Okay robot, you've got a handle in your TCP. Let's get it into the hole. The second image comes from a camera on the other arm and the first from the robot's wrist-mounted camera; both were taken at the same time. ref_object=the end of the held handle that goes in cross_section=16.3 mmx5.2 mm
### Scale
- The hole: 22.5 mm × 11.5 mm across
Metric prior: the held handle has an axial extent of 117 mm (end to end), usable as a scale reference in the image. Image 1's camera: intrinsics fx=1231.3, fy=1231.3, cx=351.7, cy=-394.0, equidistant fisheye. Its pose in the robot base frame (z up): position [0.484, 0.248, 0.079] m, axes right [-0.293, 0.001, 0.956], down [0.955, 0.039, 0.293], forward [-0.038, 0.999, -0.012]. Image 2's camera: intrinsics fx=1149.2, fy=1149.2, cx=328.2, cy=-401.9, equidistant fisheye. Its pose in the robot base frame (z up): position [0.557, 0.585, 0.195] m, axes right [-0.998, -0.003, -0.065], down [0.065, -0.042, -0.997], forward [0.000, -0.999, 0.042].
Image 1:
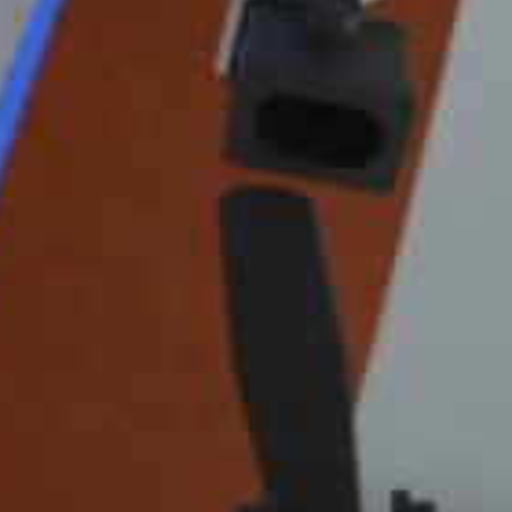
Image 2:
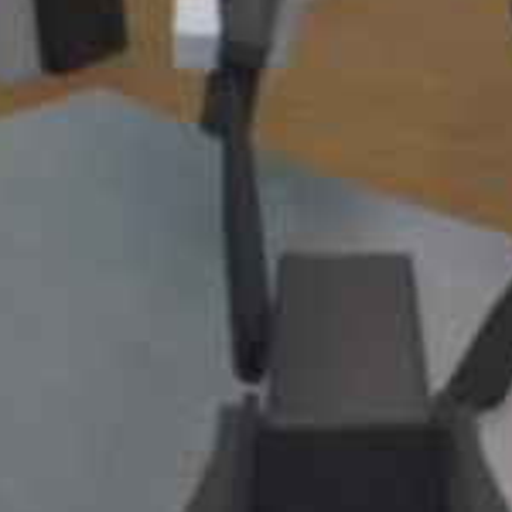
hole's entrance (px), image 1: [318, 132]
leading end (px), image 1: [263, 192]
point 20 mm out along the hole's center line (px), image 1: [320, 182]
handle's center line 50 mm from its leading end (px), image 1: [295, 390]
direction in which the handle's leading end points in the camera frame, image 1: [-0.15, -0.12, 0.98]
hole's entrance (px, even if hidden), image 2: [344, 336]
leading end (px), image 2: [254, 365]
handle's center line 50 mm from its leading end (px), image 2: [236, 172]
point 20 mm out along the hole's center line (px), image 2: [342, 263]
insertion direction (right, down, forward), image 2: [0.00, 0.00, -1.00]
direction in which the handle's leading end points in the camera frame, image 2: [0.12, 0.14, -0.98]
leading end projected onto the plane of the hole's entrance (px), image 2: [254, 369]
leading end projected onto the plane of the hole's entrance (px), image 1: [263, 190]
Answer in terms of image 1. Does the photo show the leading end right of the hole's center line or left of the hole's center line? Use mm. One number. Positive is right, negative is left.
-8.9
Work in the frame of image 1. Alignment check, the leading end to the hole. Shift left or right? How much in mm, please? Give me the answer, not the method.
right, 8.9 mm
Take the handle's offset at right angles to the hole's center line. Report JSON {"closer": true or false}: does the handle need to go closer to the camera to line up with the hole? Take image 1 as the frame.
{"closer": true}
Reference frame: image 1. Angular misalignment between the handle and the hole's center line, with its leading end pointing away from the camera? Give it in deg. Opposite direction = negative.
-8.3
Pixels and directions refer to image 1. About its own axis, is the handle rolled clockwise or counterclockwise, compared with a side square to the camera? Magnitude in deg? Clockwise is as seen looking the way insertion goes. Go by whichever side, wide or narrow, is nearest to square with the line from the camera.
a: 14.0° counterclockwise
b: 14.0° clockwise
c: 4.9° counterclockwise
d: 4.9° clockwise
b
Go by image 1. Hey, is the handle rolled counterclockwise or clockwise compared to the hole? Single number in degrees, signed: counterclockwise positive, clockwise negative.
5.4
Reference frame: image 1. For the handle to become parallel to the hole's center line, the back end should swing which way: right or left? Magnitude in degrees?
left, 6.4°
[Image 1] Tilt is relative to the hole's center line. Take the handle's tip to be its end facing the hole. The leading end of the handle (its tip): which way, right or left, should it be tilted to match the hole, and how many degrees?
Right, 6.4°
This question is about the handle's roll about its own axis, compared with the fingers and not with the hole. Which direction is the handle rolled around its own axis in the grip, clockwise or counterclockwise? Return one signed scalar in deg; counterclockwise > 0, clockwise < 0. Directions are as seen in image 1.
-8.8
